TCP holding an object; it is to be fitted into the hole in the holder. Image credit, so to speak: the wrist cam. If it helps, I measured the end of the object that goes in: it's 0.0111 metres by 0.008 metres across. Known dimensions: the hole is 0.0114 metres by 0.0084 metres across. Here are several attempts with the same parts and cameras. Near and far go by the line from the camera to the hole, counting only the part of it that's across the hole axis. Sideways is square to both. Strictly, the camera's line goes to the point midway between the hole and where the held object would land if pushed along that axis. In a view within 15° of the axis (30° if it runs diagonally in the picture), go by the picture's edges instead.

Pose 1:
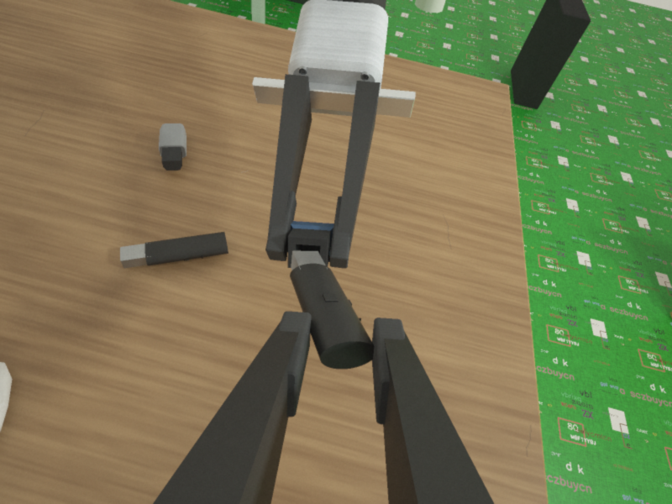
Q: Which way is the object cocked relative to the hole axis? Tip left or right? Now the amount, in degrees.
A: left, 20°

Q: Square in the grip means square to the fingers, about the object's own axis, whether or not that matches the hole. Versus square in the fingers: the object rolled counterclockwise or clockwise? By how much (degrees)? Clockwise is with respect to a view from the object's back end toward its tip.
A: clockwise, 5°

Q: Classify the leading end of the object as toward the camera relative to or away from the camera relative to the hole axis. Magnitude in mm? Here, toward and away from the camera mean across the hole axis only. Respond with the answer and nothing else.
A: toward, 1 mm

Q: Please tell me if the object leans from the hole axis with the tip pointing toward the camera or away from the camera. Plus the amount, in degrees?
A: toward, 2°
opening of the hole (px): [307, 253]
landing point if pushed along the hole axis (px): [307, 250]
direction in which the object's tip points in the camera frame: [-0.26, -0.43, 0.86]

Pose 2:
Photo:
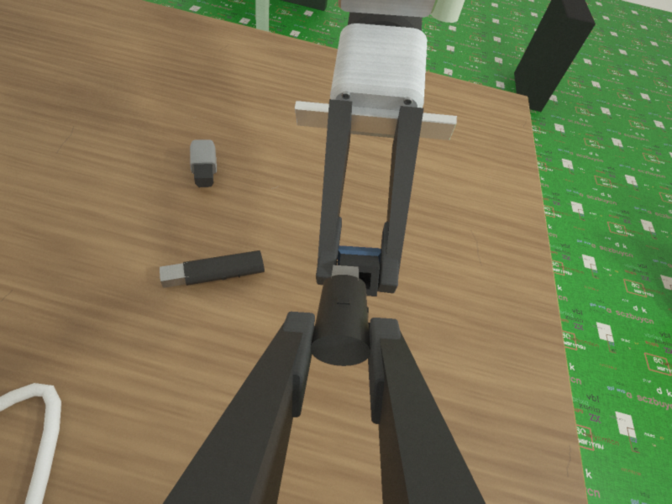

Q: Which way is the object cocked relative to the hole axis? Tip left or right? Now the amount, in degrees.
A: 0°

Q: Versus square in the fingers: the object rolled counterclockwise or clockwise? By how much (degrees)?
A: 0°

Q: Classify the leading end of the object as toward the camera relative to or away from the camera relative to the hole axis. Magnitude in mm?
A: toward, 6 mm

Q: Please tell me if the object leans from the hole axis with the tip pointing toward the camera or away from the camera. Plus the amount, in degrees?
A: 0°
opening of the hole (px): [358, 280]
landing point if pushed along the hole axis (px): [345, 267]
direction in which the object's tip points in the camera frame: [0.05, -0.30, 0.95]

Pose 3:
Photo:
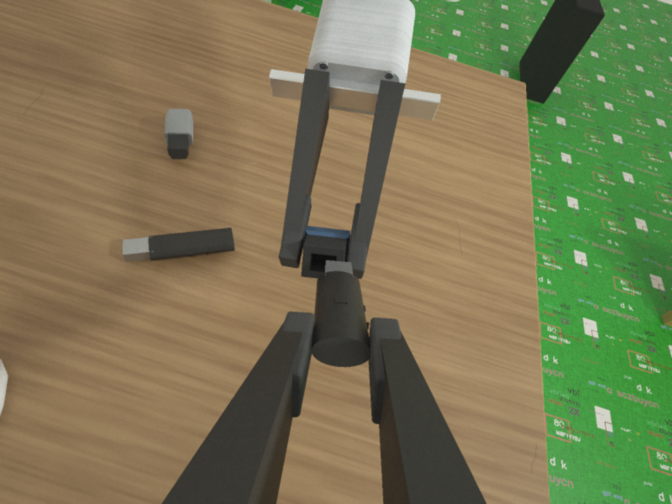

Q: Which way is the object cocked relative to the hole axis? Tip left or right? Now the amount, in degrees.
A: left, 4°

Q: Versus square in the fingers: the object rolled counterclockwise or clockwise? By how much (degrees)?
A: clockwise, 2°

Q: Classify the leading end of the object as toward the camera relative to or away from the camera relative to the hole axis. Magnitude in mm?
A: away, 1 mm
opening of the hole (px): [322, 263]
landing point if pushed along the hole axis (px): [337, 268]
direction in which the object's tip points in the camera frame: [0.00, -0.34, 0.94]

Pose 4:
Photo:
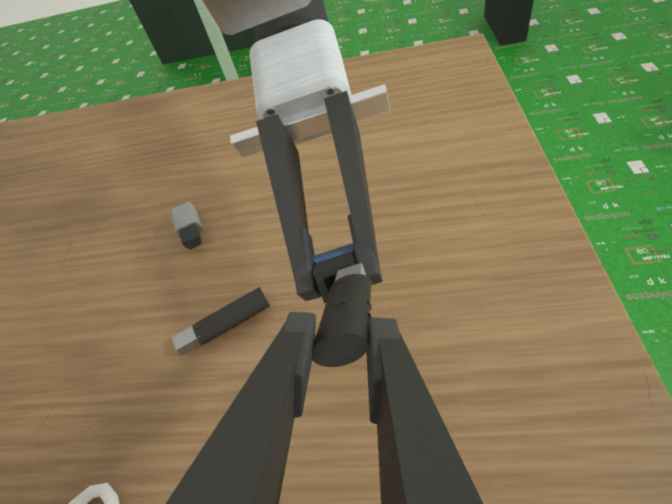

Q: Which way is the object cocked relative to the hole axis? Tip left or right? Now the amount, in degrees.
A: right, 3°

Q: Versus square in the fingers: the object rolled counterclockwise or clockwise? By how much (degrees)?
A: counterclockwise, 24°

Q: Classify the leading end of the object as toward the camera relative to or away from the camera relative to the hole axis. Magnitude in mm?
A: toward, 5 mm

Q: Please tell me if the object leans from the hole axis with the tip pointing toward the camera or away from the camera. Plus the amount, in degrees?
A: toward, 1°
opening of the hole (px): [337, 282]
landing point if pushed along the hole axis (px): [352, 273]
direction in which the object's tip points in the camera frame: [0.11, -0.30, 0.95]

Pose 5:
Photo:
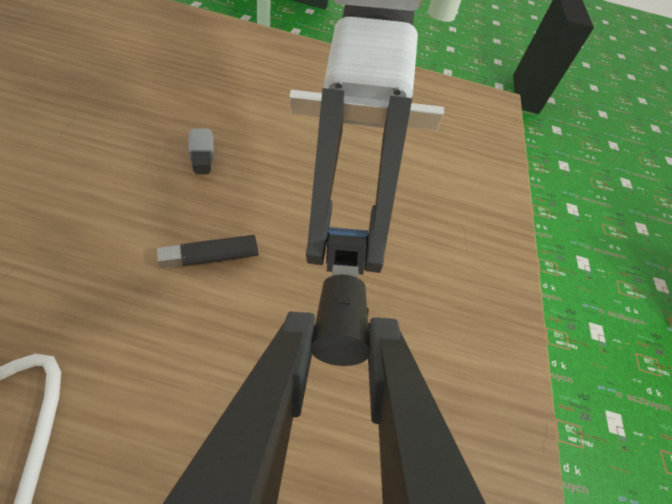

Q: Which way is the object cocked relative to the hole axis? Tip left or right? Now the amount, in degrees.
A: 0°

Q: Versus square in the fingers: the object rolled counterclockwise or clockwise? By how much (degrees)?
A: clockwise, 1°

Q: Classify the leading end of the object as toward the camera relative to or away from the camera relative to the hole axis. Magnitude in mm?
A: 0 mm

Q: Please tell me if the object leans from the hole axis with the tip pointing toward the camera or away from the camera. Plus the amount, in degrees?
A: 0°
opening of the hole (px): [346, 258]
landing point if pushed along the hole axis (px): [346, 258]
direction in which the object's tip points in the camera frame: [0.05, -0.30, 0.95]

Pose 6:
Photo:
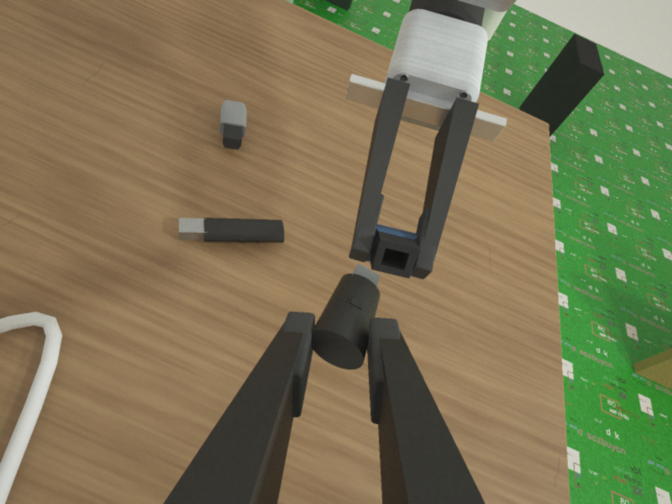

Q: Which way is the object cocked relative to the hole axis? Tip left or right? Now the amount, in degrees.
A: right, 9°

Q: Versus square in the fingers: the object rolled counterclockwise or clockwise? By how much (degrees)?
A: clockwise, 24°

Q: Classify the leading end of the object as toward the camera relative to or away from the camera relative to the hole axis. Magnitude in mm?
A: away, 1 mm

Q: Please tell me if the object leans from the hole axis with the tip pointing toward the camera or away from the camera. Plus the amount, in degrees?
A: away, 2°
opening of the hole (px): [395, 259]
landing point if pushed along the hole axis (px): [364, 267]
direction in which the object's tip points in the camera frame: [0.21, -0.28, 0.94]

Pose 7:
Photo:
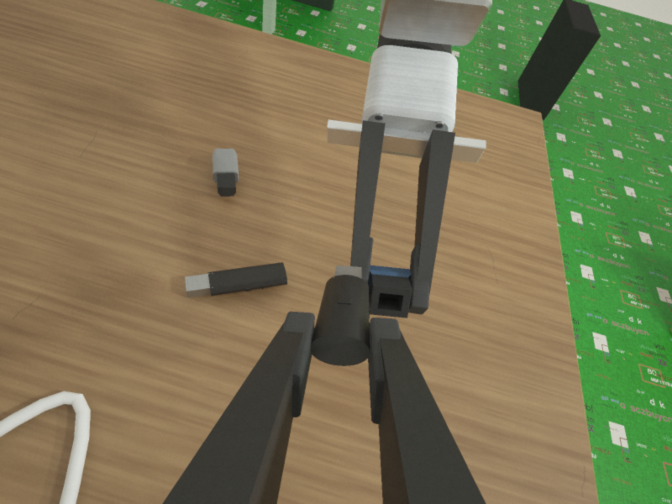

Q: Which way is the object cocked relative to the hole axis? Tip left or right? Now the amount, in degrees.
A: right, 1°

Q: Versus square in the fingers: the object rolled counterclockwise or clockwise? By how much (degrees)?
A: 0°

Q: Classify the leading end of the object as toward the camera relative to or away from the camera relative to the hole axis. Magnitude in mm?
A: toward, 20 mm

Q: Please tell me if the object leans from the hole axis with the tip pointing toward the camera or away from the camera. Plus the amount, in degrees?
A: 0°
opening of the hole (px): [390, 302]
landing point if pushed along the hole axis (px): [348, 266]
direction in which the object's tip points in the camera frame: [0.08, -0.30, 0.95]

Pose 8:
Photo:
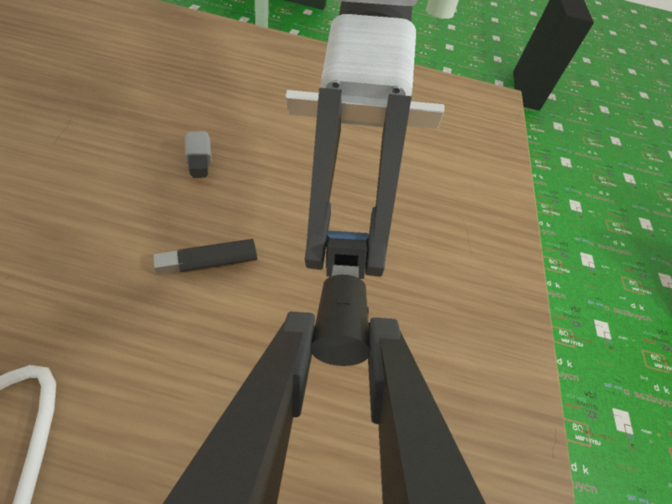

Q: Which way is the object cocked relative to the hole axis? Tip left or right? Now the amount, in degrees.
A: 0°

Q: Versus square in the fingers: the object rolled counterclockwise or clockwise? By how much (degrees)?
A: 0°

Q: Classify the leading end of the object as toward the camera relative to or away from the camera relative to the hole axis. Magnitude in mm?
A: 0 mm

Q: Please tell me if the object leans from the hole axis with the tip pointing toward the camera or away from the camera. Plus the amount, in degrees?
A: 0°
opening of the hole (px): [346, 262]
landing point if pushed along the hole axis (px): [346, 262]
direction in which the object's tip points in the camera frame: [0.05, -0.30, 0.95]
